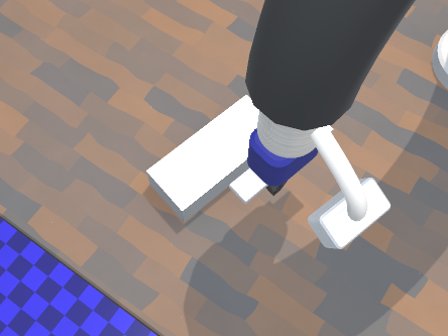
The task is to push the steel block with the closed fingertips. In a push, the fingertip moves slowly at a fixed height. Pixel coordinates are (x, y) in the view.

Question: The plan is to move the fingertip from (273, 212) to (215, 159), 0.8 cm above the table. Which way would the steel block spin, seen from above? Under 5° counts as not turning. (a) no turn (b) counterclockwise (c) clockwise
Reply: a
